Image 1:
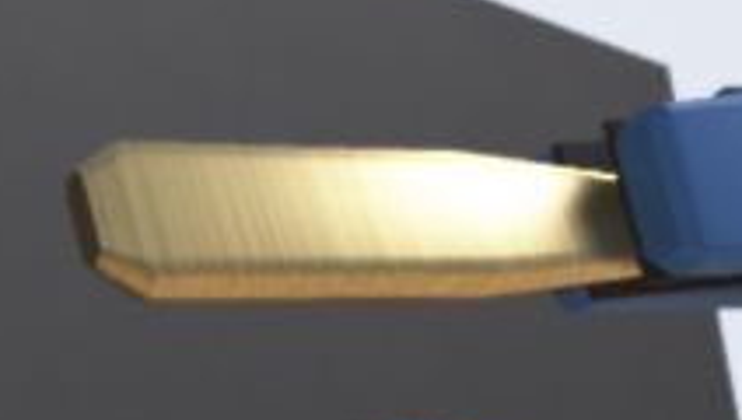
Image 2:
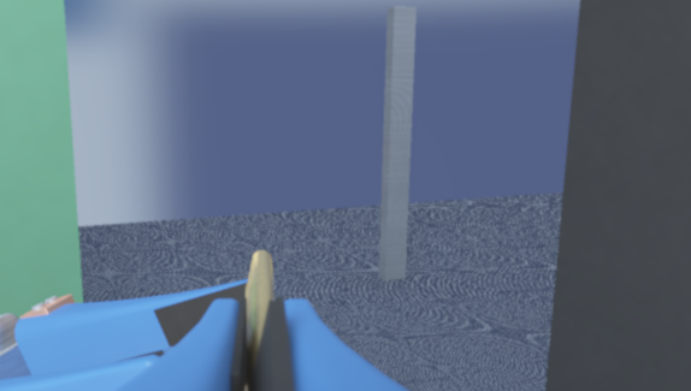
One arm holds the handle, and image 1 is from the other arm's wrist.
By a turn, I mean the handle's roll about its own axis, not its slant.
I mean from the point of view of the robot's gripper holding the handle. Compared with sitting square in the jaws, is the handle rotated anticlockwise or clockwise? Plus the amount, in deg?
11.8° clockwise

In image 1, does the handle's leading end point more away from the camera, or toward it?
toward

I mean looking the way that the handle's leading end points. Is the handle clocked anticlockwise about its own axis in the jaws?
no
